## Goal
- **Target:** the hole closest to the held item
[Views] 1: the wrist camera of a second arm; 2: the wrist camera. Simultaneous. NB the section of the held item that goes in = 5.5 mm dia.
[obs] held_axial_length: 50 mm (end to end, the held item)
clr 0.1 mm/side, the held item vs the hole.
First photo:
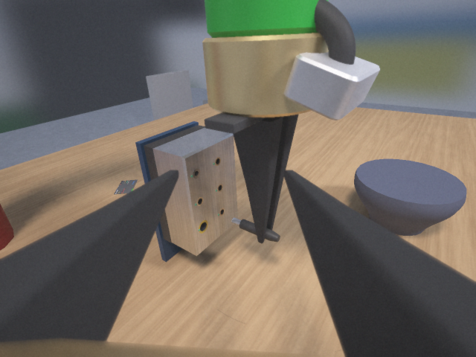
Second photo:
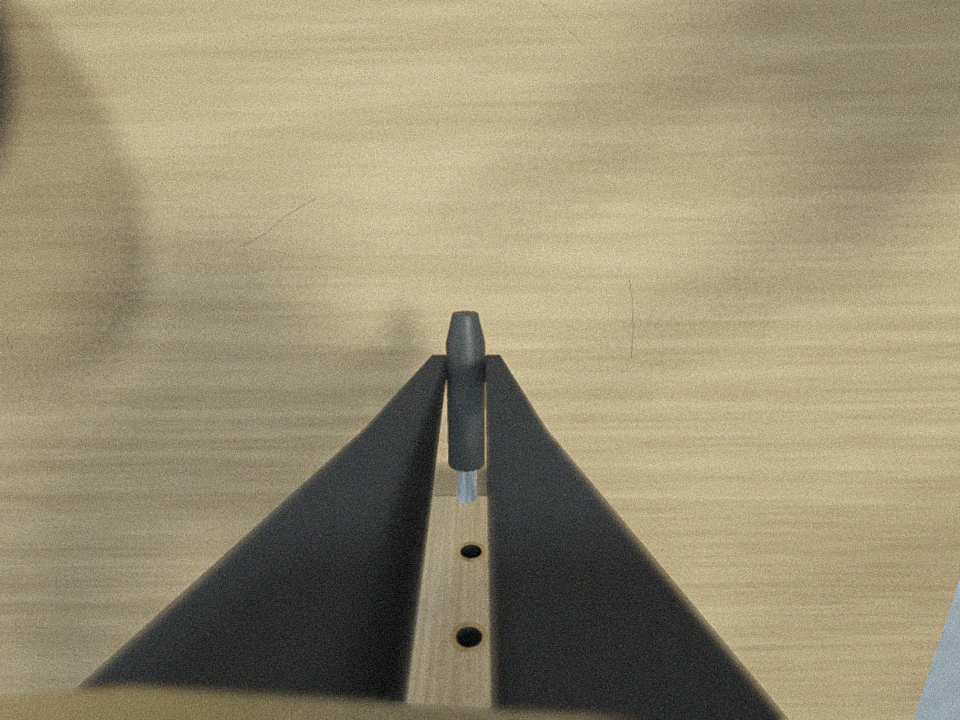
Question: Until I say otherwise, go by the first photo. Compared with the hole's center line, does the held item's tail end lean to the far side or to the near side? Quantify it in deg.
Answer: 0°

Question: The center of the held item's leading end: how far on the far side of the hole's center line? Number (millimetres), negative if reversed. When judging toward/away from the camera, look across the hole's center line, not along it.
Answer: 5
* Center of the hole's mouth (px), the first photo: [222, 211]
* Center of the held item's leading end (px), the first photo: [232, 219]
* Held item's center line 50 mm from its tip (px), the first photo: [278, 238]
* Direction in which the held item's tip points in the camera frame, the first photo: [-0.81, -0.23, 0.54]
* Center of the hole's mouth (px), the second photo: [471, 551]
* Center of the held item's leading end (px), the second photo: [466, 499]
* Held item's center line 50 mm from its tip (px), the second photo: [465, 314]
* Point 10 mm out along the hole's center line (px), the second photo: [470, 518]
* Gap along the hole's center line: 12 mm
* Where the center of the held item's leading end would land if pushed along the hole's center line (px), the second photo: [467, 538]
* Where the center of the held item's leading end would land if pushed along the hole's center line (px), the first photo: [223, 215]

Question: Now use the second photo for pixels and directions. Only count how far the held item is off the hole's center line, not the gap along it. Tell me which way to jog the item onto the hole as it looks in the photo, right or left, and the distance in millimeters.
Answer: Right, 1 millimeter

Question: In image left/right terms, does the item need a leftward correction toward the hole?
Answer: No
